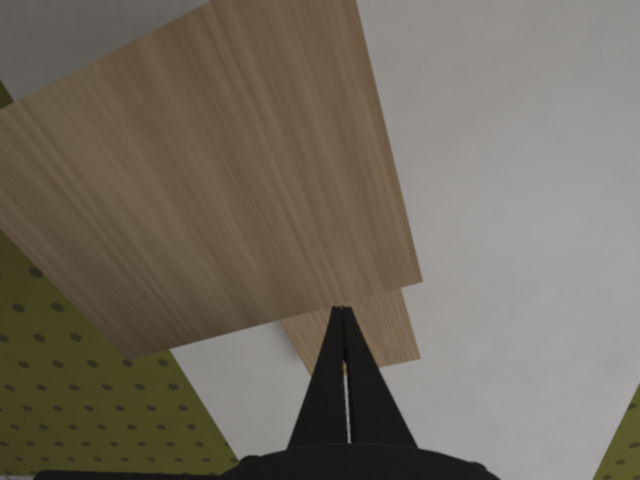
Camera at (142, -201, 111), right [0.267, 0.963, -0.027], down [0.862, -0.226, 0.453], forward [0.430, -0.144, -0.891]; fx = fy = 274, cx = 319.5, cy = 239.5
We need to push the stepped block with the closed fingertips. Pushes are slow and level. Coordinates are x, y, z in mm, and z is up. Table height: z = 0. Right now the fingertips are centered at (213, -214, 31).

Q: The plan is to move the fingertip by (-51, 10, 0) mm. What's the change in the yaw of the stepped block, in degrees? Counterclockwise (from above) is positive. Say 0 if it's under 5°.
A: 6
